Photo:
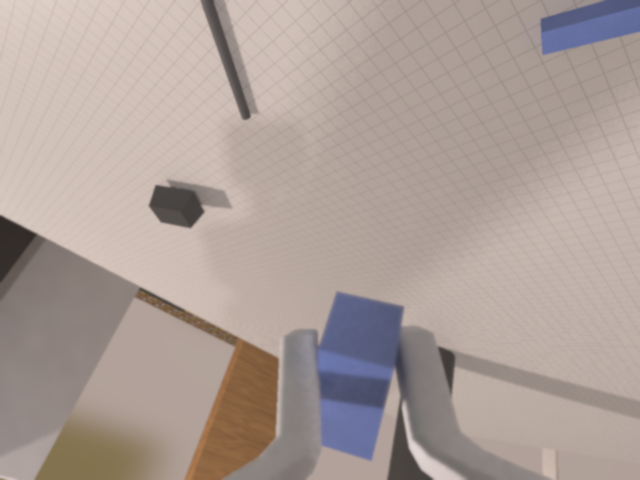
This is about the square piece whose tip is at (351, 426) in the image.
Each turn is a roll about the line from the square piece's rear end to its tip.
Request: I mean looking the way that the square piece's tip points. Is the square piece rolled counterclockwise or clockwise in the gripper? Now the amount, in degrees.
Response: 18° clockwise

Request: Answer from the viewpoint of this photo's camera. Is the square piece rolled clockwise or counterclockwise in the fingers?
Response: clockwise

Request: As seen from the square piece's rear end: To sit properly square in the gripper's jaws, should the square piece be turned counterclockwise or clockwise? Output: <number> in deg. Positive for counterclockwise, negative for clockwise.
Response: +18
